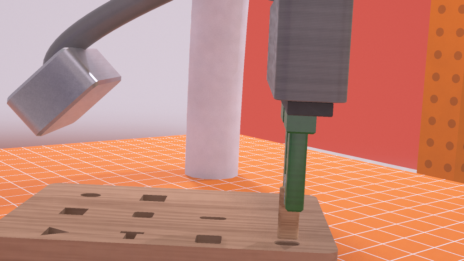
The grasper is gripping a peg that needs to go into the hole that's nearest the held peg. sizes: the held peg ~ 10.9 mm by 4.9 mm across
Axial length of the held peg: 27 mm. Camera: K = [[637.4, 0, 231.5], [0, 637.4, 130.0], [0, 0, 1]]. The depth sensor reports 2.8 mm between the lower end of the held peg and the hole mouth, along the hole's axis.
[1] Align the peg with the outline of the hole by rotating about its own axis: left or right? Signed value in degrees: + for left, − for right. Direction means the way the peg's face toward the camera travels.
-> 0
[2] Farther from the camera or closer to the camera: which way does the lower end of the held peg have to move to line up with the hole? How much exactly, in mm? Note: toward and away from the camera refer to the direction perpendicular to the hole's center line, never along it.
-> closer, 0.1 mm
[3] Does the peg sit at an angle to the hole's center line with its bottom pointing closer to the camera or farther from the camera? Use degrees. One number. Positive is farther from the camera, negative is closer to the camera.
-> 0
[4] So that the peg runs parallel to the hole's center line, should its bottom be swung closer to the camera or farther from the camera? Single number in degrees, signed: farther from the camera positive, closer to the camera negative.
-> 0
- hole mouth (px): (286, 243)
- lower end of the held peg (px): (287, 238)
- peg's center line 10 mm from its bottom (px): (288, 219)
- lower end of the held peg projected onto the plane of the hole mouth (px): (287, 243)
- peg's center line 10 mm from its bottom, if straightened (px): (288, 219)
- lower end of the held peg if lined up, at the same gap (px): (287, 238)
